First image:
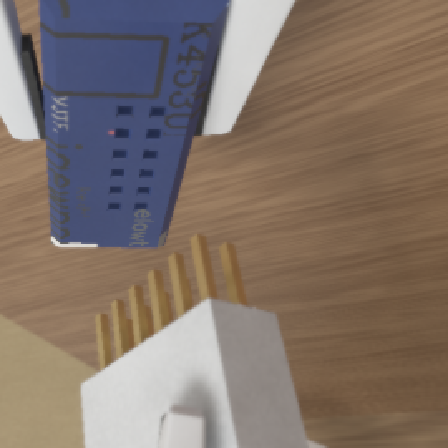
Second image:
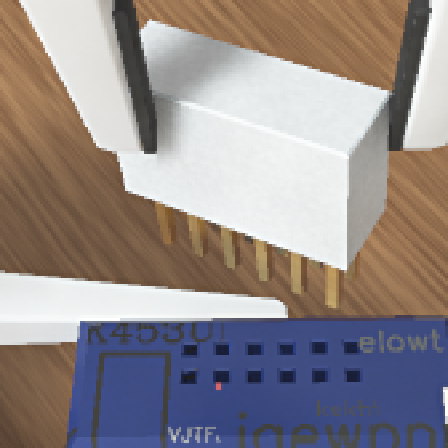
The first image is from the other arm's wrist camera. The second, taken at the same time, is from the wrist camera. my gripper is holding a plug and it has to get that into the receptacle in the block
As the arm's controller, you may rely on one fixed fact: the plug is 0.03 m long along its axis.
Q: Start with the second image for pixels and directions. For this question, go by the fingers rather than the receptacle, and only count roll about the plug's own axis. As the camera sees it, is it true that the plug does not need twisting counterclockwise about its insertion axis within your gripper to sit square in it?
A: No
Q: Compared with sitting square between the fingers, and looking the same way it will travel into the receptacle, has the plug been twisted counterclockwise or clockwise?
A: clockwise
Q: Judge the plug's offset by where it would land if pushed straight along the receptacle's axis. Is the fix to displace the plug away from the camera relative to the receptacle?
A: No
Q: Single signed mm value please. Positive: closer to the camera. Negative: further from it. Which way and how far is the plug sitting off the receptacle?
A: -3
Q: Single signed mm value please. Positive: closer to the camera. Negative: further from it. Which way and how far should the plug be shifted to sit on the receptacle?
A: 3
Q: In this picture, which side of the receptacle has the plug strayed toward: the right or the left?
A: It has strayed toward the left.
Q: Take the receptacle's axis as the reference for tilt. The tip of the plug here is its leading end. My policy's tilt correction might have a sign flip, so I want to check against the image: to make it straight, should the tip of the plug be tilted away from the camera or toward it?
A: The tip should be tilted away from the camera.
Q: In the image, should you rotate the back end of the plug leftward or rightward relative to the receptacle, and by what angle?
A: Rightward, 2°
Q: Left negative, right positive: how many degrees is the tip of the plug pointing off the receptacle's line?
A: 2°
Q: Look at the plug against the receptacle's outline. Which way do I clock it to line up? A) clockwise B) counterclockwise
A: B
